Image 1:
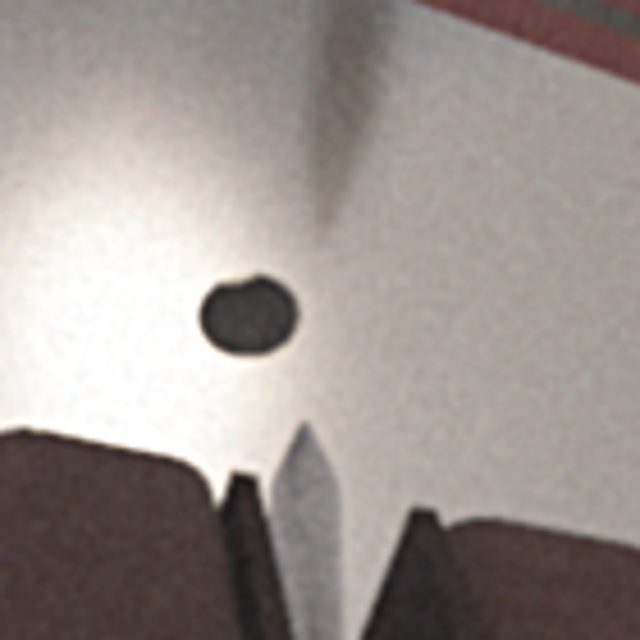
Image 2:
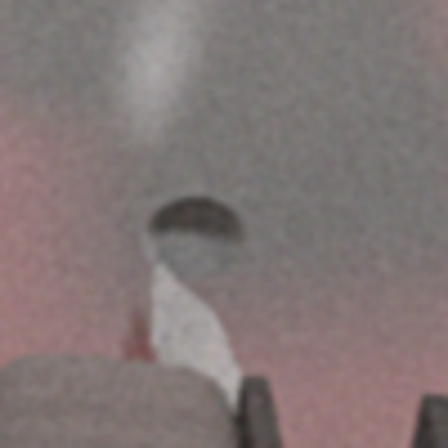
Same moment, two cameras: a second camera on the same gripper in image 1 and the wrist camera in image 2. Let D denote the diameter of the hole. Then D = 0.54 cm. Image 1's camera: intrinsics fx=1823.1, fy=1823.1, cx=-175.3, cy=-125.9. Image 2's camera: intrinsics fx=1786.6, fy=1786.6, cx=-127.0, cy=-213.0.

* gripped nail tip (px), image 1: [305, 423]
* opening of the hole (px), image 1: [247, 316]
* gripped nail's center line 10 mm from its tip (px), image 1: [306, 564]
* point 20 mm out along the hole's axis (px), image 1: [320, 600]
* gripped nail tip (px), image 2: [158, 268]
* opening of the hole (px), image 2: [194, 238]
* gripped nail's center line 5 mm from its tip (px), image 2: [185, 332]
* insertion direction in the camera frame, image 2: [0.07, -0.38, 0.92]
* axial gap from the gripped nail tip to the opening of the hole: 5 mm
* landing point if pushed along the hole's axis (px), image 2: [150, 203]
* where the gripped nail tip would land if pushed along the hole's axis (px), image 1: [286, 357]

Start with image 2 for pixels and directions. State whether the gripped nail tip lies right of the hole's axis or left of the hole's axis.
left

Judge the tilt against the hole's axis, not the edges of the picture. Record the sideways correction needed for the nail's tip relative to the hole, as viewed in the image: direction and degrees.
Right, 10°

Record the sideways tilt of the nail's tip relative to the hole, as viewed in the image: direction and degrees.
Left, 10°

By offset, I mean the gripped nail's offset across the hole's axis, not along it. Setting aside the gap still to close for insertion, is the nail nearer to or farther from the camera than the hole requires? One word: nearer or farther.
nearer

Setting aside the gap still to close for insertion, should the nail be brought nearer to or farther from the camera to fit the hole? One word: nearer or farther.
farther

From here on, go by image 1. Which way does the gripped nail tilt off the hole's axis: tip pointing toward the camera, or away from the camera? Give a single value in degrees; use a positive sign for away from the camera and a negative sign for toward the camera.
3

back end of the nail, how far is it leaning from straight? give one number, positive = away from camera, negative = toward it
-3°
